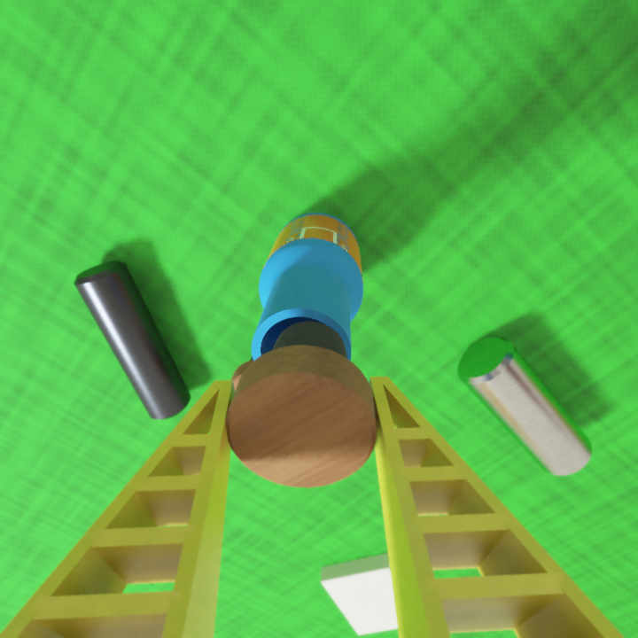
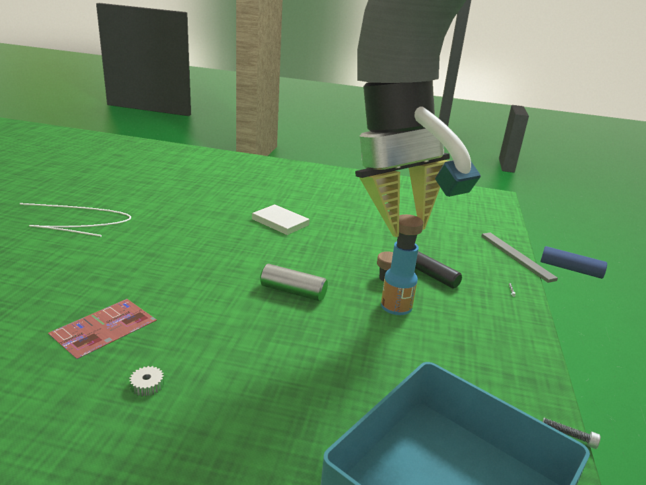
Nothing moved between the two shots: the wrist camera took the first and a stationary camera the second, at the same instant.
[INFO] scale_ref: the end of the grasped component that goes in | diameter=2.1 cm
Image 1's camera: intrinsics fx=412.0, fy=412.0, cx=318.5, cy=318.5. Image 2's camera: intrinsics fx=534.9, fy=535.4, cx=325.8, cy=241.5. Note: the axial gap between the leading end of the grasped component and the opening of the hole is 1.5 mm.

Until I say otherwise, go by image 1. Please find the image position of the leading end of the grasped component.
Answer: (310, 352)

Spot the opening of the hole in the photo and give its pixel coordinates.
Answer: (301, 353)

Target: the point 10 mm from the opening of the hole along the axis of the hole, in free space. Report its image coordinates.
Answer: (297, 375)

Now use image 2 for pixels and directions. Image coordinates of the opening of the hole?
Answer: (406, 245)

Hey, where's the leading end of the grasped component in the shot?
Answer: (405, 245)

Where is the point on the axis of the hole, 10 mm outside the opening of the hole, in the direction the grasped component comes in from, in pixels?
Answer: (407, 237)

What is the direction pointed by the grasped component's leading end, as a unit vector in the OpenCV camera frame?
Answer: [-0.07, 0.88, 0.46]

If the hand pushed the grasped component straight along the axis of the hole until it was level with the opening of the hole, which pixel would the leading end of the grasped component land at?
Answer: (405, 246)

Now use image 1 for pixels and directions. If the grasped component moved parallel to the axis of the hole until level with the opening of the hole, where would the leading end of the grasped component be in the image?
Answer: (310, 349)

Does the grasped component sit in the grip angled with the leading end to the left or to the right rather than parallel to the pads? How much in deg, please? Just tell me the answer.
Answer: Right, 5 degrees

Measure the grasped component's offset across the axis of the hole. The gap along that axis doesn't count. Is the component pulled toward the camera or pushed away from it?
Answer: pulled

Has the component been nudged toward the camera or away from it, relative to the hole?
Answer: Toward it

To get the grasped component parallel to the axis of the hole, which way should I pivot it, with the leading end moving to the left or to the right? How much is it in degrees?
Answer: 0 degrees
